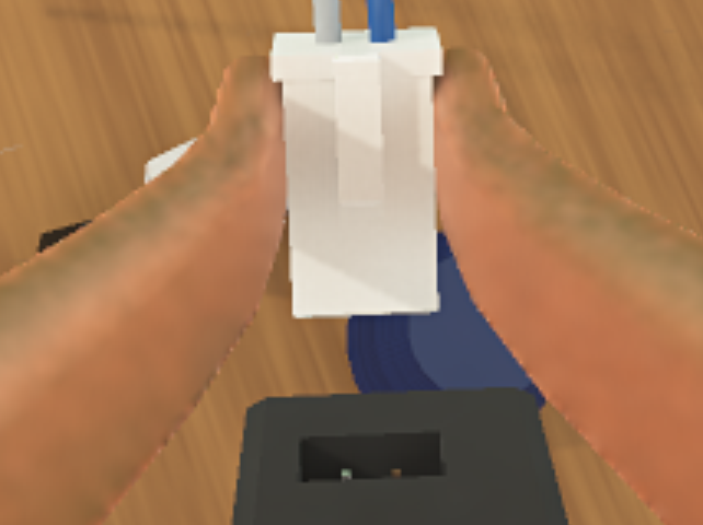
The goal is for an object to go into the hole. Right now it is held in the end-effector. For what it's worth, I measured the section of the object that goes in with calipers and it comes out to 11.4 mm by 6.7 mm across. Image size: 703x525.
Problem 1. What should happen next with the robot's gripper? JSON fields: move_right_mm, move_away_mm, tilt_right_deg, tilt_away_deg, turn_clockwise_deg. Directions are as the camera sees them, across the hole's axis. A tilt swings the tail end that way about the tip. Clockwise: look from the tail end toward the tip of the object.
{"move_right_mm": 0.0, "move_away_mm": 0.0, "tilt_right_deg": 0, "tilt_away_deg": 0, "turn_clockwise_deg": 0}
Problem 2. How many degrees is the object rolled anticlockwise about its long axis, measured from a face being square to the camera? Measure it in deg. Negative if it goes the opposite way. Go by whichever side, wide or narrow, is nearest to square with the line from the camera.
0
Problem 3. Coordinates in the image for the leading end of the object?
[365, 299]
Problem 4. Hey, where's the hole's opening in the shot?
[371, 456]
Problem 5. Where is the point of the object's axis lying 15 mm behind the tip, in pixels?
[358, 121]
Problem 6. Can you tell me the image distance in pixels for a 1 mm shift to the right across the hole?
12.1
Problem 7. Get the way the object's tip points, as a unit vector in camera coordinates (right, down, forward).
[0.03, 0.98, 0.21]
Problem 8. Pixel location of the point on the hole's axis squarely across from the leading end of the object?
[365, 299]
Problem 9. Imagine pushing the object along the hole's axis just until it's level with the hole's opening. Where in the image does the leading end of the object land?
[371, 456]
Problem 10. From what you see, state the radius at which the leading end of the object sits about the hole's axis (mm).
0
